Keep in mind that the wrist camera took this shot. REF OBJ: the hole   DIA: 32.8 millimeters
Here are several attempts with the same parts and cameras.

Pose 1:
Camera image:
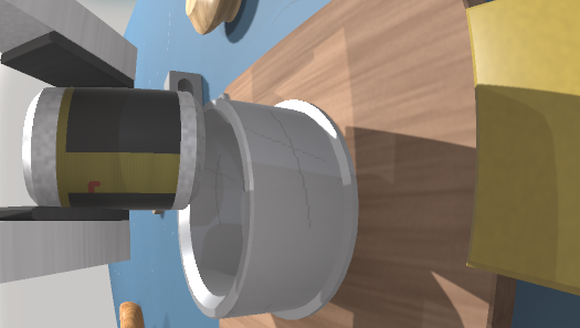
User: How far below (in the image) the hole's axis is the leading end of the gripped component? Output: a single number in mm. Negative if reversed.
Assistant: -10.9
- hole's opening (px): (203, 208)

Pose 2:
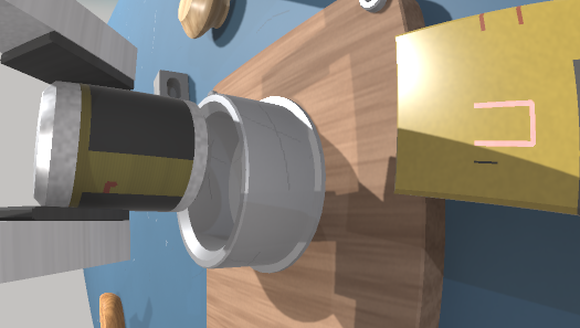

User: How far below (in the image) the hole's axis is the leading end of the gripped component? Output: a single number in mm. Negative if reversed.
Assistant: -4.9
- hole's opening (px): (202, 180)

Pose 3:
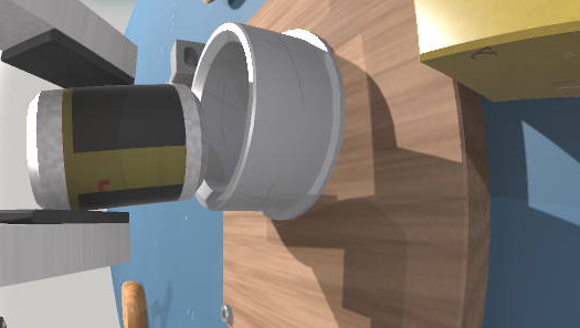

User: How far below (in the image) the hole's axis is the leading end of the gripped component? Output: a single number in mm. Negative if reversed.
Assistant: 6.0
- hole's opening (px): (211, 114)

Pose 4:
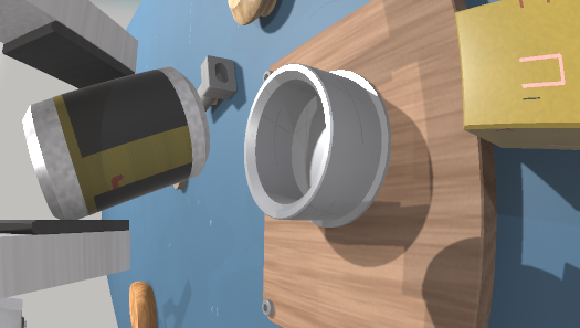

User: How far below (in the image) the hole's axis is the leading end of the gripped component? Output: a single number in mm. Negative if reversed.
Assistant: -2.0
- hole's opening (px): (279, 140)

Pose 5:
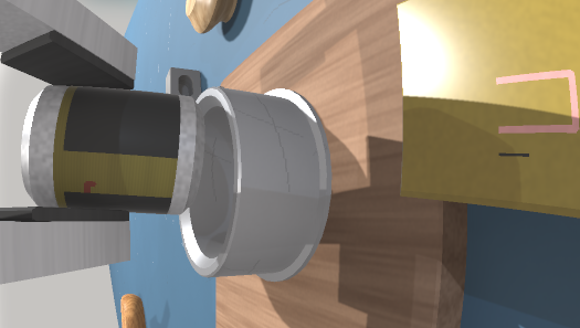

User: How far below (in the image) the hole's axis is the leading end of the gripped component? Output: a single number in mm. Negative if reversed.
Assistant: -5.1
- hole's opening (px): (200, 181)

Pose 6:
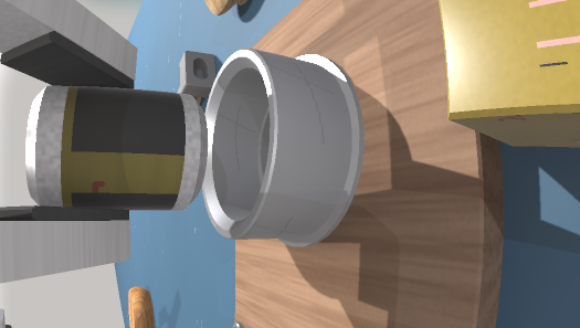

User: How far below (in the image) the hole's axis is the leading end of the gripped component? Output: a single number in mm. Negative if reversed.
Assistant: 2.6
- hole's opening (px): (228, 142)

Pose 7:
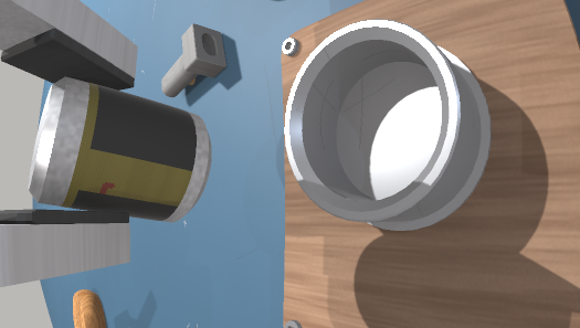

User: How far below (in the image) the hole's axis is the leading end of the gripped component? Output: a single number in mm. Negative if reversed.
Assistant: 17.4
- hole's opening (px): (358, 114)

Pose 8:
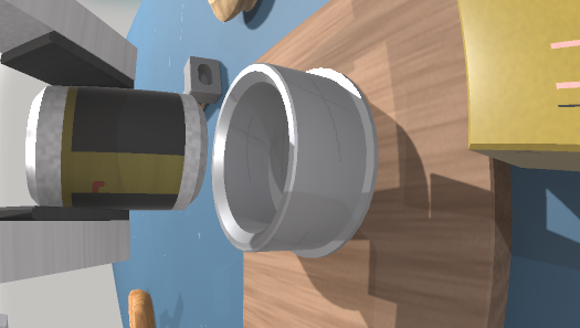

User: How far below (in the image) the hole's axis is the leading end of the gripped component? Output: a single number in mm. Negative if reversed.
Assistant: 0.0
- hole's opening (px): (243, 156)
